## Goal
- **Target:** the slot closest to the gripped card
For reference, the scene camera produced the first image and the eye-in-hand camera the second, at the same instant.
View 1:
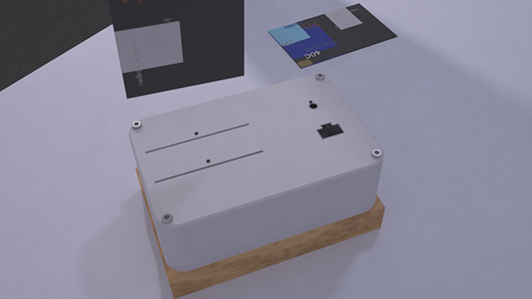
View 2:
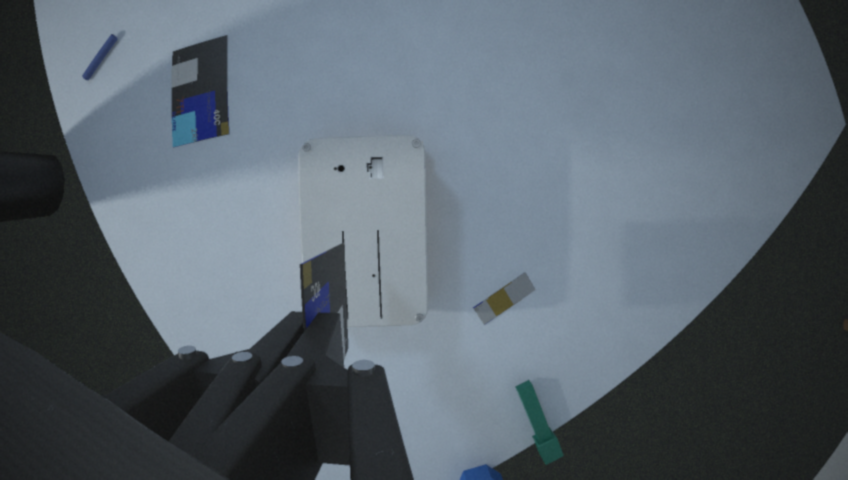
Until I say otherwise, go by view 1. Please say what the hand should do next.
Tilt the gripped card's rear end 3 deg left, pivoting on its tip. Move the gripped card 1.5 mm right and 5.1 mm to the far side. Then slide it straight in.
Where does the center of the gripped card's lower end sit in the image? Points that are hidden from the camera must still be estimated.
(187, 86)
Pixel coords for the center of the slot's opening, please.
(198, 138)
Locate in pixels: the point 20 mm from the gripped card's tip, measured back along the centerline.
(183, 49)
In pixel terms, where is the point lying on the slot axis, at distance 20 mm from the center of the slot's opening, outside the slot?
(193, 108)
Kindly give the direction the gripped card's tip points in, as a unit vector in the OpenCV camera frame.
[-0.03, 0.71, 0.70]
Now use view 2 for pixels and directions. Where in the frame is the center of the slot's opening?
(344, 276)
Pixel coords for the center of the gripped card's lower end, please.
(345, 296)
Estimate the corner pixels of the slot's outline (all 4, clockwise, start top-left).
(341, 232), (343, 232), (348, 317), (346, 317)
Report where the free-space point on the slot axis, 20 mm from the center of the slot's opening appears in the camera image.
(340, 283)
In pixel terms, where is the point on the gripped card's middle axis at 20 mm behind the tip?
(339, 305)
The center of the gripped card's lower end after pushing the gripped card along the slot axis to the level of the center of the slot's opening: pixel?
(353, 279)
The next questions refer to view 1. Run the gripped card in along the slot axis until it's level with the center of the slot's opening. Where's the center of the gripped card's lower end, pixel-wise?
(196, 145)
